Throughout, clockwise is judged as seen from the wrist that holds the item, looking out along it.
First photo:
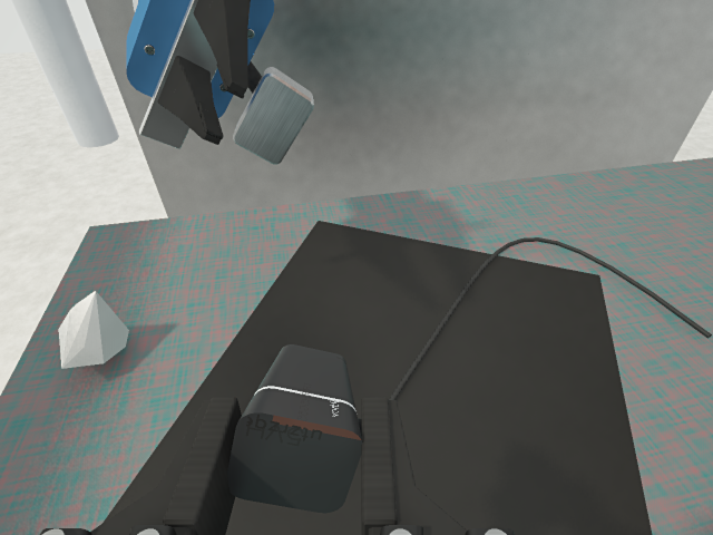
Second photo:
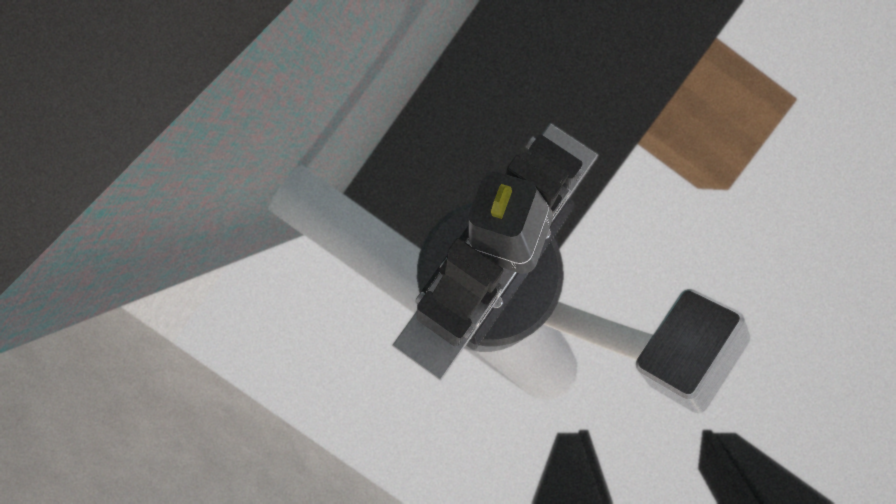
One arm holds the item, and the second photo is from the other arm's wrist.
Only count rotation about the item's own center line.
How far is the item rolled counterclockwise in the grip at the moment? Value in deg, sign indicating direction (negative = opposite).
-15
